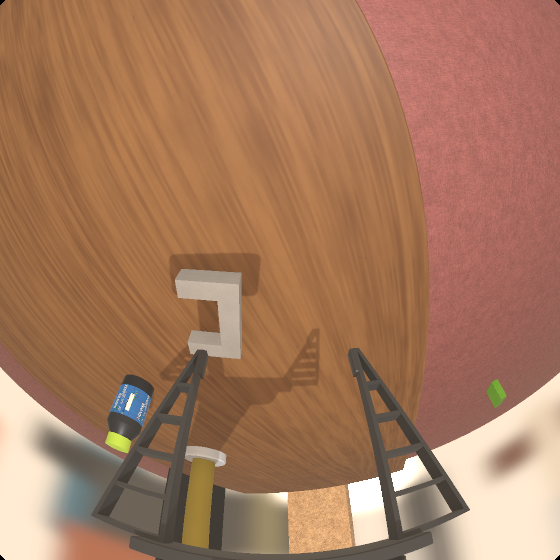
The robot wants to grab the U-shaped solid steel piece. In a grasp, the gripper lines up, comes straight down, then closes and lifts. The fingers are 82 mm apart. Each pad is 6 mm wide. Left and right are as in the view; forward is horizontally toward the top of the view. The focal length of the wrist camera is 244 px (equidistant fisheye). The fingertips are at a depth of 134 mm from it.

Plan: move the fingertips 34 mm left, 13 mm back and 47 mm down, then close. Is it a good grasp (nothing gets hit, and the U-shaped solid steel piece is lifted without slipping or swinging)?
Yes.

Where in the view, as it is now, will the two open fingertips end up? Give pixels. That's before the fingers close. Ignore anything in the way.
(182, 316) and (287, 317)

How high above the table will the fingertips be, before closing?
6 mm

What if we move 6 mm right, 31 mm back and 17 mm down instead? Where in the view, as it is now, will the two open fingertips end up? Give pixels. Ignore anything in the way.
(228, 363) and (342, 361)
